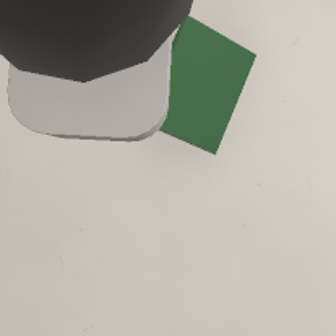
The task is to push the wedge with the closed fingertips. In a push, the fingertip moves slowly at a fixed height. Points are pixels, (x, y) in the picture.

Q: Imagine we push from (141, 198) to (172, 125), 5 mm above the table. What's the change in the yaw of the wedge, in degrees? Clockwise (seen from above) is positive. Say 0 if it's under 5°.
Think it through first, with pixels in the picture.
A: In the picture, it goes mostly up.
The center of mass is at (189, 82).
The push's line passes through the center of mass.
Pushing up, through the center of mass, slides it with almost no turn.
Answer: 0
